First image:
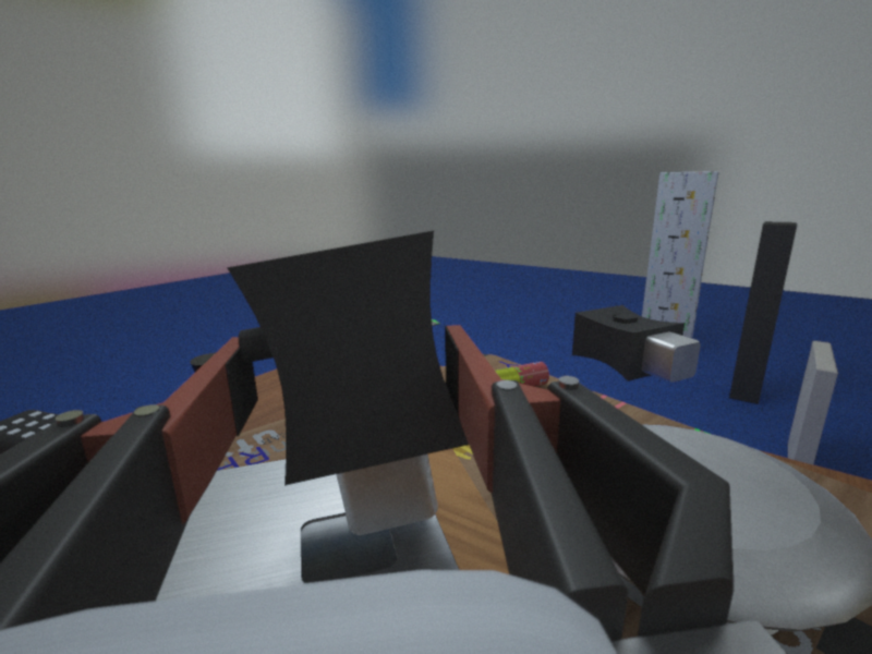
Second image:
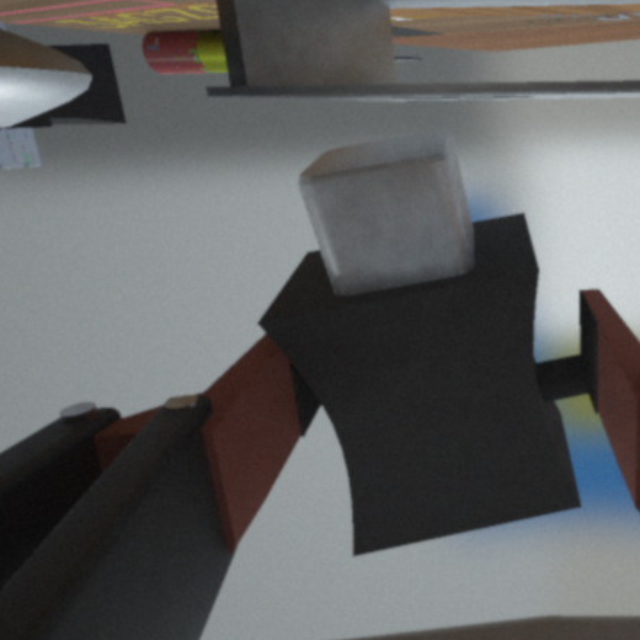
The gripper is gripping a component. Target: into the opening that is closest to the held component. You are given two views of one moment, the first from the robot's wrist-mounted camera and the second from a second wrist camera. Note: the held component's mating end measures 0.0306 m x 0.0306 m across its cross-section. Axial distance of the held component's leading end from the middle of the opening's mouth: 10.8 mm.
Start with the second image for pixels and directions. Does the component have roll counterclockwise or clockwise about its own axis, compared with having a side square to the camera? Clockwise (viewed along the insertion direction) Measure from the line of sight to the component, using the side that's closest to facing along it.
Counterclockwise
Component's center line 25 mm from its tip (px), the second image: (409, 256)
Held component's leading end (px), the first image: (393, 502)
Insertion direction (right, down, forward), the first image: [0.01, 0.96, 0.30]

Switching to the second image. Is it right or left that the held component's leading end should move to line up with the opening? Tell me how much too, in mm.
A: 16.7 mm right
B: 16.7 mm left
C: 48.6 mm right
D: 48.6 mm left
A

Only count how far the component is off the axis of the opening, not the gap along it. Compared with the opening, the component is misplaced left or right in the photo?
Left
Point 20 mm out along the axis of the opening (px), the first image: (342, 494)
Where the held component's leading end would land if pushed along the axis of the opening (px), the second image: (374, 99)
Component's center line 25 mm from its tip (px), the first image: (380, 439)

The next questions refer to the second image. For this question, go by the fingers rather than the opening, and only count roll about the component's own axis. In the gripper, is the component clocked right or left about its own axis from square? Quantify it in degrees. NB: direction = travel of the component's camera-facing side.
Right, 1°
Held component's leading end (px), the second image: (380, 151)
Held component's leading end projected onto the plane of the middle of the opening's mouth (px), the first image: (394, 527)
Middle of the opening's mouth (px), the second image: (456, 97)
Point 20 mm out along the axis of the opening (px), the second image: (462, 193)

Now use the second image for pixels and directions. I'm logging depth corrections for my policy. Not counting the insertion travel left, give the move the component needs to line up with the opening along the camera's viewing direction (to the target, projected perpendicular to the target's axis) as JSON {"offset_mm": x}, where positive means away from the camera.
{"offset_mm": -6.4}

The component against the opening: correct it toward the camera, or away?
toward the camera
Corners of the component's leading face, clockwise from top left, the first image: (355, 490), (429, 474), (438, 517), (351, 537)
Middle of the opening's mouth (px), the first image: (346, 541)

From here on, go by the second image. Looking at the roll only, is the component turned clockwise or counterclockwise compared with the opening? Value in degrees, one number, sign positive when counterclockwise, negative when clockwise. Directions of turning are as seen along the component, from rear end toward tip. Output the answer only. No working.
-9

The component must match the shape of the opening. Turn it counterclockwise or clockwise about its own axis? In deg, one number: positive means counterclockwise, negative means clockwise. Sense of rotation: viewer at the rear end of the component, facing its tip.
9

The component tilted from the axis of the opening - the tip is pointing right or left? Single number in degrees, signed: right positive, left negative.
-9

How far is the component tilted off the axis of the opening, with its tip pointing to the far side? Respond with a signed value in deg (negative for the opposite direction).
-6

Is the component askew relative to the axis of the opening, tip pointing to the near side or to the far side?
Near side

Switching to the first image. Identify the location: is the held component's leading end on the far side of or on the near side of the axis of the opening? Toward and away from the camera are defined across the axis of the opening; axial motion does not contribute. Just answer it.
Far side

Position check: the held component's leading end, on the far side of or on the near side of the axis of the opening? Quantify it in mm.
Far side, 3.7 mm
